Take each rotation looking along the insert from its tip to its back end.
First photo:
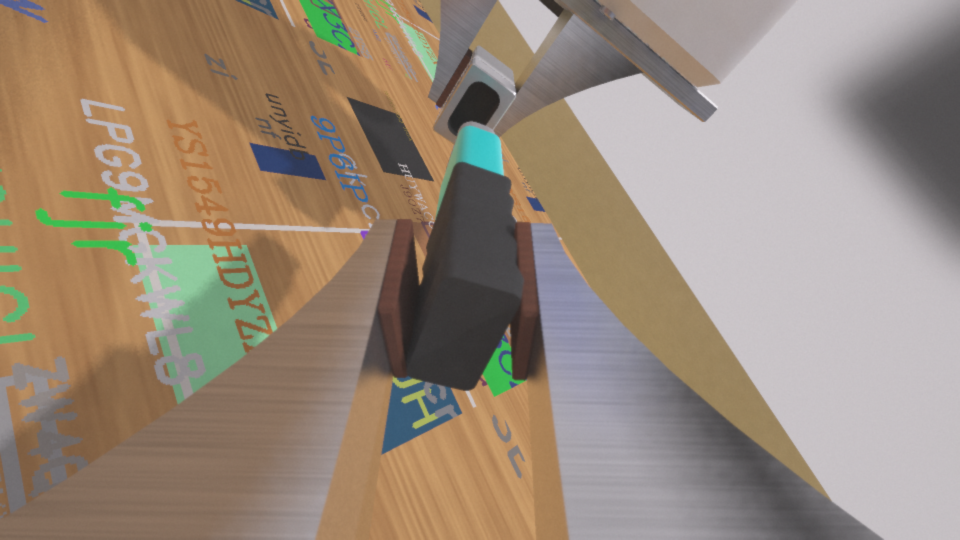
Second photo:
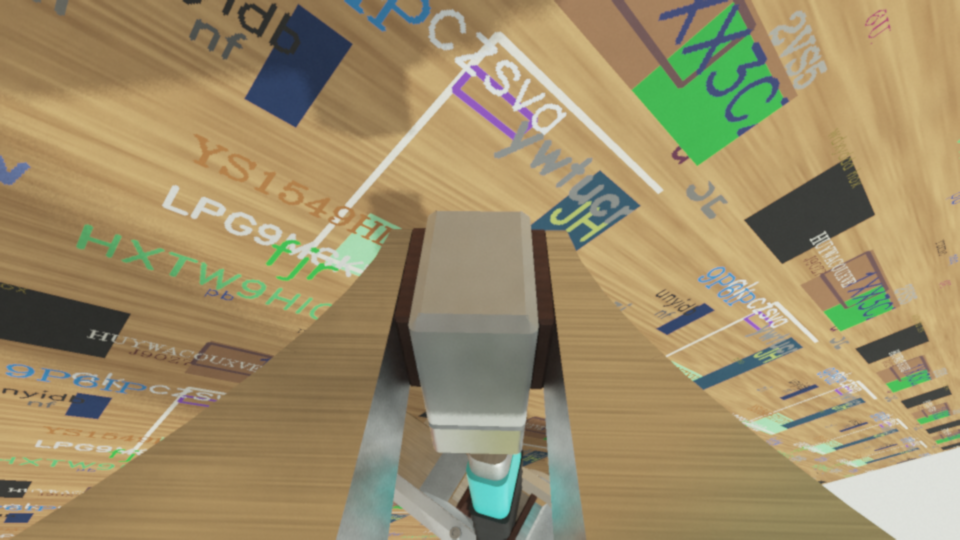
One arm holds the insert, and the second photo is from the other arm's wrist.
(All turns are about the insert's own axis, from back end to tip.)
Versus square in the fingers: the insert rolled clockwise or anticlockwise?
Anticlockwise

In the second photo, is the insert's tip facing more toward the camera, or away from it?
Toward

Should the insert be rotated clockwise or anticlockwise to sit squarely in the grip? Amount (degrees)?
19° clockwise
